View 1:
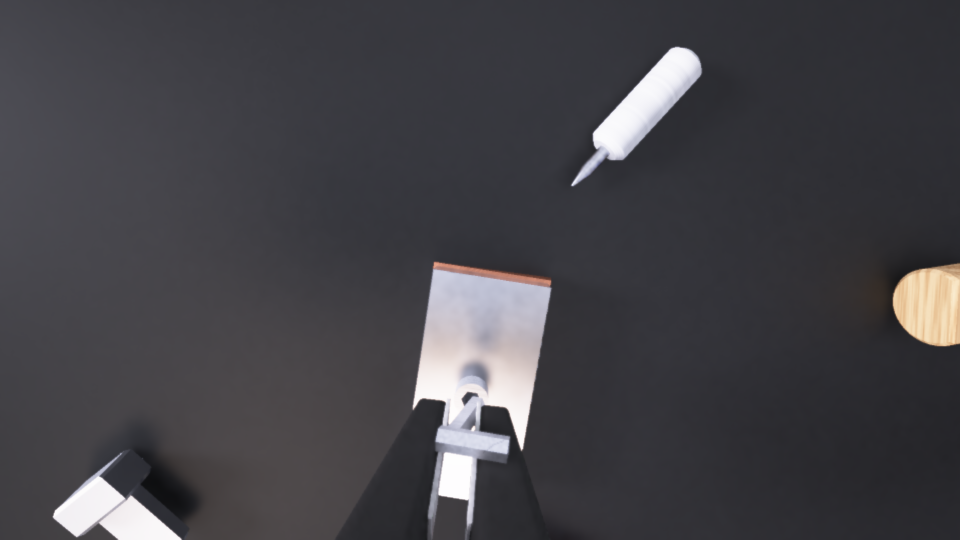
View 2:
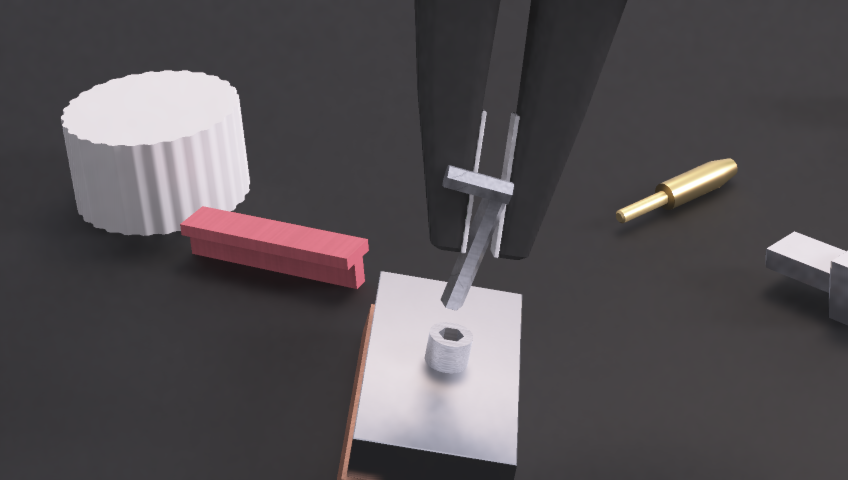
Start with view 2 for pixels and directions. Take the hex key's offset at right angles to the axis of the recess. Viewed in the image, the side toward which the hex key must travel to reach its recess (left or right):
Right
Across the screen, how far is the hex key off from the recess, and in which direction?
1.4 mm to the left
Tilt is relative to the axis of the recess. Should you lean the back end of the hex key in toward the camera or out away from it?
away
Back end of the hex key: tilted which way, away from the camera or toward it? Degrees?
Toward the camera, 8.0°
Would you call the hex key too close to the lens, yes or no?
Yes
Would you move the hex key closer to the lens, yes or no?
No
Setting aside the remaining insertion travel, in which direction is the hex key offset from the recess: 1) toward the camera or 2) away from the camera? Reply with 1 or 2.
1
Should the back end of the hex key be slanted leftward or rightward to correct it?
It should be slanted leftward.
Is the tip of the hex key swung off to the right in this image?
No.
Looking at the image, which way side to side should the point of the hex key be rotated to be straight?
Right
